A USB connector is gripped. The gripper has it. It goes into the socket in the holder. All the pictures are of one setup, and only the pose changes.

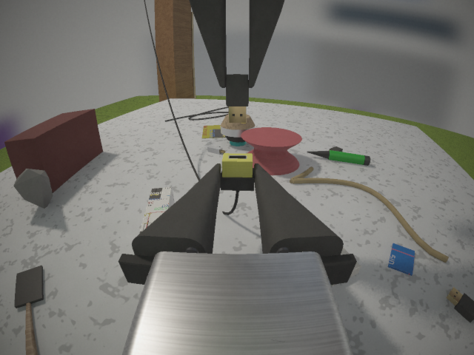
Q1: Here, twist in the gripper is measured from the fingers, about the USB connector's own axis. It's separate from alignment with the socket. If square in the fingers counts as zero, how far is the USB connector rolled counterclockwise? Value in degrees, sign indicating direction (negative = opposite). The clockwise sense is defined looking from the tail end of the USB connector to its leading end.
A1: 0

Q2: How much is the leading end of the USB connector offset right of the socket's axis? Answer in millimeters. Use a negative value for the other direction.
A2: 0.0

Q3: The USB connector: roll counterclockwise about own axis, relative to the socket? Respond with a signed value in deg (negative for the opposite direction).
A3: 0

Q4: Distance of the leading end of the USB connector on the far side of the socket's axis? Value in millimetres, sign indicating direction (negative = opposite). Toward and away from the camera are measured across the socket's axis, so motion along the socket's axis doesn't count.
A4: 0.0

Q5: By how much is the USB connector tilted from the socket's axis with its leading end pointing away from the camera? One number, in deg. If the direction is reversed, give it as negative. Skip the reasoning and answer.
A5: 0
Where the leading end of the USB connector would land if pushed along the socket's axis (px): (237, 157)
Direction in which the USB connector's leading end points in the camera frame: [0.00, 0.87, 0.48]

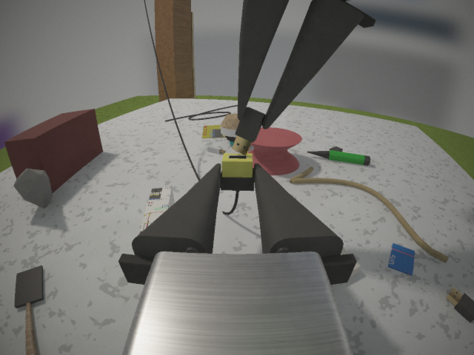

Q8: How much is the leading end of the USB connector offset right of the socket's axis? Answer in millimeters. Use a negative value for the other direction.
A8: 1.5

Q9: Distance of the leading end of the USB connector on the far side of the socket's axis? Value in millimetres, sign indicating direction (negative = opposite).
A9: 3.7

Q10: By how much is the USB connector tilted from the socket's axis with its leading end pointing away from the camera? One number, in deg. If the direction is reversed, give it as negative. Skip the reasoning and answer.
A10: 0
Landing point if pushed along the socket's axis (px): (239, 155)
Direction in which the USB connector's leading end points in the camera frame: [-0.34, 0.82, 0.46]

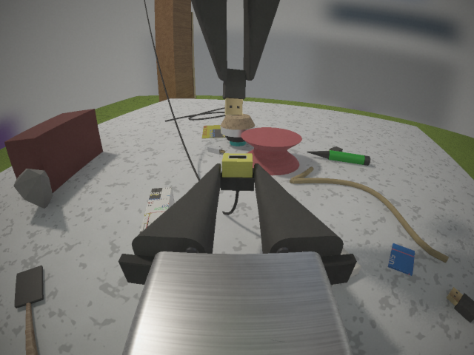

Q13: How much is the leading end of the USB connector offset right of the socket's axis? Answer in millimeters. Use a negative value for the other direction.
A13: -2.8

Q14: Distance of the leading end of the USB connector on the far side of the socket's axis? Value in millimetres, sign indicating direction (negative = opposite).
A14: 4.2

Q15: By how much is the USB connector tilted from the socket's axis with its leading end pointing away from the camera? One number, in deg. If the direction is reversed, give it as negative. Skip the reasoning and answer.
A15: -21
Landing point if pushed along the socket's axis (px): (233, 154)
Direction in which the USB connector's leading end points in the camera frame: [-0.02, 0.99, 0.13]

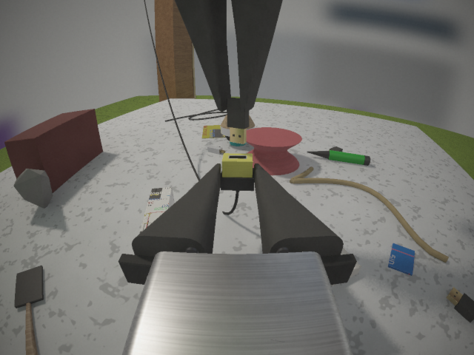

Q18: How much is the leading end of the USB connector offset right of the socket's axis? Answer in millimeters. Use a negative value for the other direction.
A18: 0.3

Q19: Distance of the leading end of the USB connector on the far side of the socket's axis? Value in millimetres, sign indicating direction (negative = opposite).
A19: 9.2

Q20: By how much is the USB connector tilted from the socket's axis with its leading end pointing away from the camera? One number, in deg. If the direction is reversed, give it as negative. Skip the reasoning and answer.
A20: -2
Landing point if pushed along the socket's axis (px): (238, 152)
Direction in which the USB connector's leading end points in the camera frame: [0.00, 0.89, 0.45]

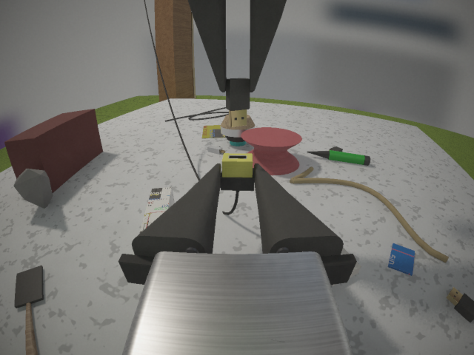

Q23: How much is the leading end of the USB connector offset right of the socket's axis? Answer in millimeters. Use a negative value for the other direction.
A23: 0.2

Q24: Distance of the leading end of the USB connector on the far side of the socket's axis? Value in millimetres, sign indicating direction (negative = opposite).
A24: 2.0

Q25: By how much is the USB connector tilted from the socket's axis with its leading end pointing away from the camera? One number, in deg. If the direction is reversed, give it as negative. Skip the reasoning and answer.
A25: 0
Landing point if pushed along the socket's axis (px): (237, 156)
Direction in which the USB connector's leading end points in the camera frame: [0.00, 0.87, 0.48]

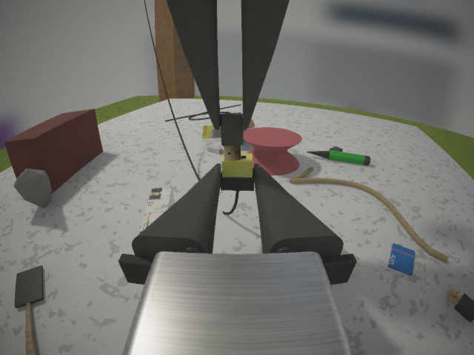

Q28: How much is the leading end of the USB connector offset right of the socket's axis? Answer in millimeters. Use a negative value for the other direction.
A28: -3.7

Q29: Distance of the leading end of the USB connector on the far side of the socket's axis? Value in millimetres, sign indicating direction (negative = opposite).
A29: -4.3

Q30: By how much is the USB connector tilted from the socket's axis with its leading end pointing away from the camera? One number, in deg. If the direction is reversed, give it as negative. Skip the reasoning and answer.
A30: 0
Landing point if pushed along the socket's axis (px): (232, 159)
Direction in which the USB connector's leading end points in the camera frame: [0.02, 0.87, 0.48]
